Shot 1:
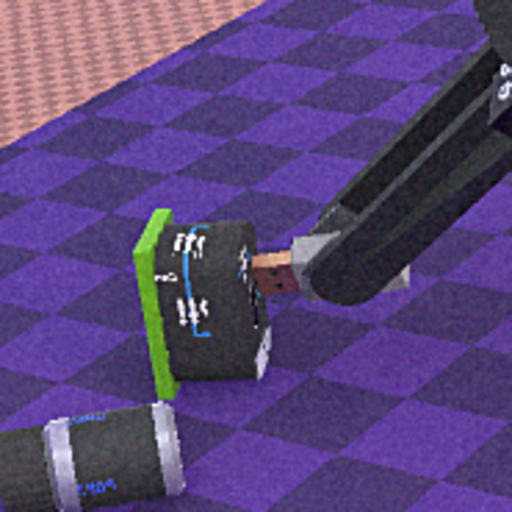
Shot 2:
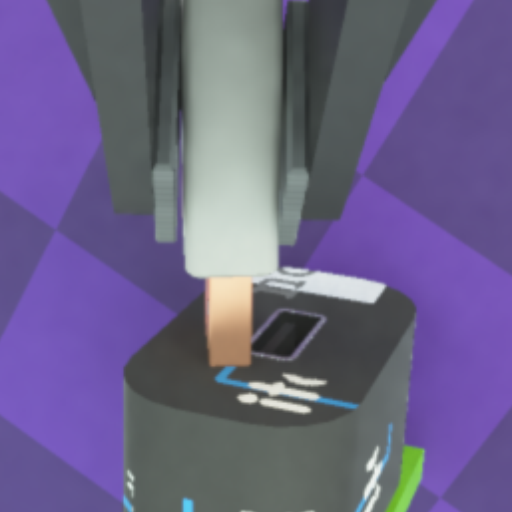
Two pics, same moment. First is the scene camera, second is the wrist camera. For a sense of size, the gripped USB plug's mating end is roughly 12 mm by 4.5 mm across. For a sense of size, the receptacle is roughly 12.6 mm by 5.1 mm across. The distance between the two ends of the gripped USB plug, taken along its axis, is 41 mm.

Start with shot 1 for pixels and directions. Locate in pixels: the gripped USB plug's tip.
(257, 275)
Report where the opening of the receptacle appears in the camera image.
(254, 303)
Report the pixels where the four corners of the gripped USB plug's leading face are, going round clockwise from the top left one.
(251, 255), (263, 283), (262, 296), (250, 268)
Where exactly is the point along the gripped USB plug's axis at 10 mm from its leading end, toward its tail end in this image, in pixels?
(292, 271)
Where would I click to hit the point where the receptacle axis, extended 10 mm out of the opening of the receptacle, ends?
(289, 302)
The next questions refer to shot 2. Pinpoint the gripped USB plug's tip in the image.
(227, 339)
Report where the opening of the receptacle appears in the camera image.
(285, 333)
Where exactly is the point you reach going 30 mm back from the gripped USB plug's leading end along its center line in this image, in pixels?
(228, 78)
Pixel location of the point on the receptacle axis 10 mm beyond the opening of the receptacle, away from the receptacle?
(289, 251)
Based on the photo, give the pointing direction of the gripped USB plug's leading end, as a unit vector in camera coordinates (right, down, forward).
[-0.03, 0.90, 0.44]
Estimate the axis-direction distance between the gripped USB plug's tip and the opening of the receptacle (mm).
1 mm
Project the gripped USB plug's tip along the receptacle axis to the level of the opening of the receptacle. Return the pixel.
(226, 345)
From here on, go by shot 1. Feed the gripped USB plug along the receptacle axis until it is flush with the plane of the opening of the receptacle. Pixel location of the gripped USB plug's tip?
(254, 276)
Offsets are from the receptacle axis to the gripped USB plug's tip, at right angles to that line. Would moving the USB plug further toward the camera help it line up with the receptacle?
Yes
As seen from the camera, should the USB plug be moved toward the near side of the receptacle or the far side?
near
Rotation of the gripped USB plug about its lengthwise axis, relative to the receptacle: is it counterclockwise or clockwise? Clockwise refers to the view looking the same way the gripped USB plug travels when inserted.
counterclockwise
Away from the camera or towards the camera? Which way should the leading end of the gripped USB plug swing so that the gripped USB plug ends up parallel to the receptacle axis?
towards
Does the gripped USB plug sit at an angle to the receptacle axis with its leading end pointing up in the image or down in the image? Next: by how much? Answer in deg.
down, 5°
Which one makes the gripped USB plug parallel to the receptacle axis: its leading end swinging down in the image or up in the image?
up
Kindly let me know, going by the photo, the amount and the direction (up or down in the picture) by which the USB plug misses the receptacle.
Up, 7 mm
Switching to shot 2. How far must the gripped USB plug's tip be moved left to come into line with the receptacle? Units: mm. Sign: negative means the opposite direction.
-7
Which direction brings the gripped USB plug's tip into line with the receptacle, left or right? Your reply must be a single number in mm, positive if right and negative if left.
7
